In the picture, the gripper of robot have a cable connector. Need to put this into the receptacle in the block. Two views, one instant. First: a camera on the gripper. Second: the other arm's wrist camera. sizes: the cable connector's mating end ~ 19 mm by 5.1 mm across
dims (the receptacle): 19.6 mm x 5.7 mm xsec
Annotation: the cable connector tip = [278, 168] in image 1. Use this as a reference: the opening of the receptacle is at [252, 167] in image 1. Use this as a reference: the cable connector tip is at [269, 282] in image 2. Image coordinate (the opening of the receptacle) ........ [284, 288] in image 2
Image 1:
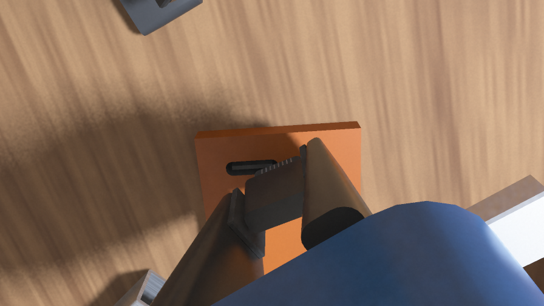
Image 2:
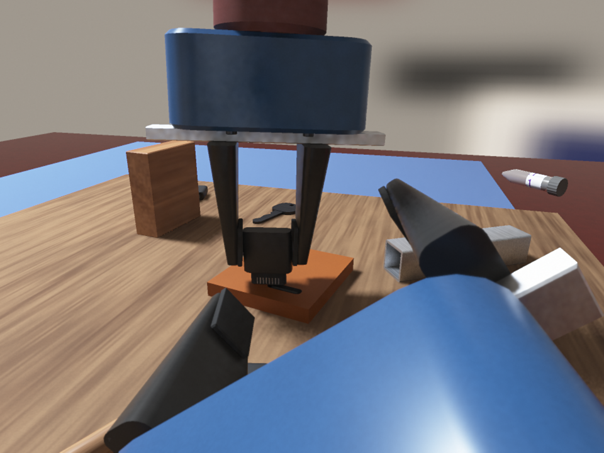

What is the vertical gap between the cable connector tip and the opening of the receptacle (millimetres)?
0.5 mm

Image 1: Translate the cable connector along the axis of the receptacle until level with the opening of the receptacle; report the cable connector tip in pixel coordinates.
[278, 168]

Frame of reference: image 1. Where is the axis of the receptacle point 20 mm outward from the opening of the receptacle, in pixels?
[249, 192]

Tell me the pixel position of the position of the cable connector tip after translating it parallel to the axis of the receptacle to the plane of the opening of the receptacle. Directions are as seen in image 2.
[269, 283]

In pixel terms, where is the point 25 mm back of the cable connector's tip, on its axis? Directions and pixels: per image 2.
[267, 238]

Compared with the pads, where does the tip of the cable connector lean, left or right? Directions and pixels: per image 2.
Right

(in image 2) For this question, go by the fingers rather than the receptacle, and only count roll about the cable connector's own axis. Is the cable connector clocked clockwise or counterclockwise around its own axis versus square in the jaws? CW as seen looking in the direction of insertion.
Clockwise

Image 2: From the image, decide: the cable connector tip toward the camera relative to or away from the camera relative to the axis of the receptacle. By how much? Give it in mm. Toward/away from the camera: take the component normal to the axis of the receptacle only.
Away, 5.6 mm

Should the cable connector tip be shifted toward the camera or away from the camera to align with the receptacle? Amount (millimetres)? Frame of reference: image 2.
Toward, 5.6 mm

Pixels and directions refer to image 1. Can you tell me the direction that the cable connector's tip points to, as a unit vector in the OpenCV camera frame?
[-0.04, -0.40, 0.92]

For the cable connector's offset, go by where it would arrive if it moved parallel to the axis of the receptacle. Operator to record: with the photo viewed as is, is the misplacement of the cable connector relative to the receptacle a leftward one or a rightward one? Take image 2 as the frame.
Leftward

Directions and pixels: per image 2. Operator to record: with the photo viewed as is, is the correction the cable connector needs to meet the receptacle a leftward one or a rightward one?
Rightward

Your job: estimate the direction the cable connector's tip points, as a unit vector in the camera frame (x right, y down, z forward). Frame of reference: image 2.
[0.02, 0.95, 0.31]

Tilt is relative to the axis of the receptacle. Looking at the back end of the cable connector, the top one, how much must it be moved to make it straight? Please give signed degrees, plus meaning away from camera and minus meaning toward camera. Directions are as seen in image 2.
-3°

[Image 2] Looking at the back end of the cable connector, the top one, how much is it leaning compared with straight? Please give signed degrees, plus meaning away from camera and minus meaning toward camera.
+3°

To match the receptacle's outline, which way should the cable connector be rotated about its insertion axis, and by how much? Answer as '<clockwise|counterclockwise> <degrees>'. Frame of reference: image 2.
clockwise 18

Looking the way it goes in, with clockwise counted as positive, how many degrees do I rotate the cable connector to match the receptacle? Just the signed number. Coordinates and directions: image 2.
+18

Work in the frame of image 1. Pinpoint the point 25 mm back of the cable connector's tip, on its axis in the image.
[283, 203]
